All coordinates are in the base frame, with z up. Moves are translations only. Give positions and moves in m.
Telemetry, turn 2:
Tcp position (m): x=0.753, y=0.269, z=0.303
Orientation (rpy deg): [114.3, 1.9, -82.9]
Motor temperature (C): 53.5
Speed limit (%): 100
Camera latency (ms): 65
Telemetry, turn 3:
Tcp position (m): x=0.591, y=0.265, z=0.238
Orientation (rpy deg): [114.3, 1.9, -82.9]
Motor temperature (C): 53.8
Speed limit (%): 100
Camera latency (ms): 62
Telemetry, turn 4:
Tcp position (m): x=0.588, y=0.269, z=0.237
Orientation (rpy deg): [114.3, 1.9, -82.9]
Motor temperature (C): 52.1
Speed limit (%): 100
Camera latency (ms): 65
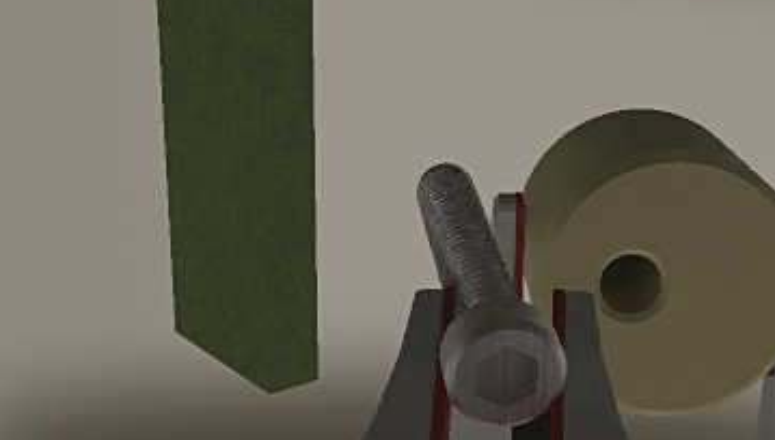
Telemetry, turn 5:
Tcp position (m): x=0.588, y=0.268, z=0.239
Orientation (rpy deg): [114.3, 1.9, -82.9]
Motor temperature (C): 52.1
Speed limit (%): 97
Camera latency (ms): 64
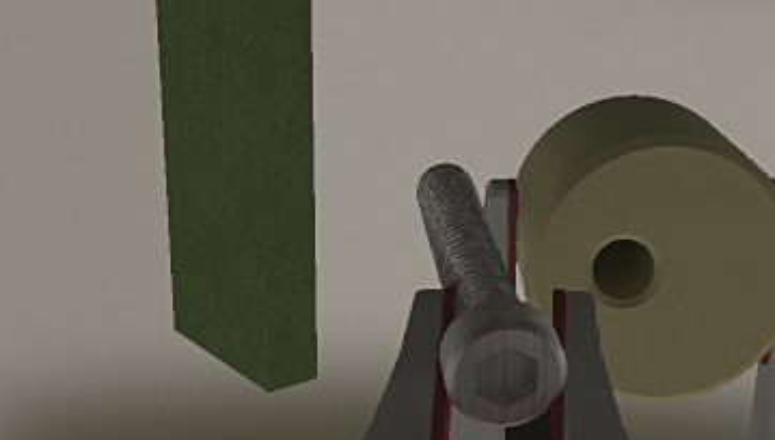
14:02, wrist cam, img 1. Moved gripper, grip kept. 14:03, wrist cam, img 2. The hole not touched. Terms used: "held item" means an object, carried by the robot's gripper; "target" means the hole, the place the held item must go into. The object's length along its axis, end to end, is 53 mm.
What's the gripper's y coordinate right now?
0.268

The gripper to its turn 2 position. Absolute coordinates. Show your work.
Now at x=0.588, y=0.268, z=0.239
Move by x=0.165, y=0.001, z=0.064
x: 0.588 + 0.165 = 0.753
y: 0.268 + 0.001 = 0.269
z: 0.239 + 0.064 = 0.303
Answer: x=0.753, y=0.269, z=0.303
